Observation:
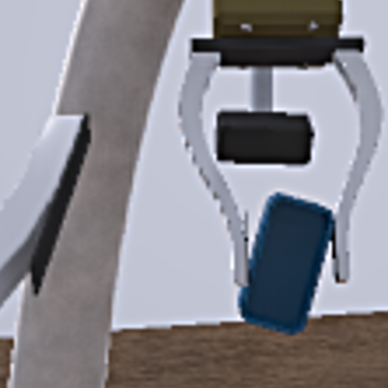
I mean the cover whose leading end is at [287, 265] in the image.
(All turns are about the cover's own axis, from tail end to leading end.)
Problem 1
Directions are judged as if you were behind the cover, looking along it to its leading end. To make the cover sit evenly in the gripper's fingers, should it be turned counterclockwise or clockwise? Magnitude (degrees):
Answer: 17° clockwise
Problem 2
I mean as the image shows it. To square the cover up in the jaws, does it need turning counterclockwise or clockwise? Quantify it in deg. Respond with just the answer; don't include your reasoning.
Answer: 17° counterclockwise
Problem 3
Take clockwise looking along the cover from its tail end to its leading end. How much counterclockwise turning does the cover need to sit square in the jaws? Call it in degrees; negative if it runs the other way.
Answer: -17
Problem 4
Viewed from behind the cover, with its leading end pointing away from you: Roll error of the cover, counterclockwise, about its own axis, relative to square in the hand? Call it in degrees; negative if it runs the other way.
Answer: 17
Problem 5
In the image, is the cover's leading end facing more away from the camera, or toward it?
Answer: Toward
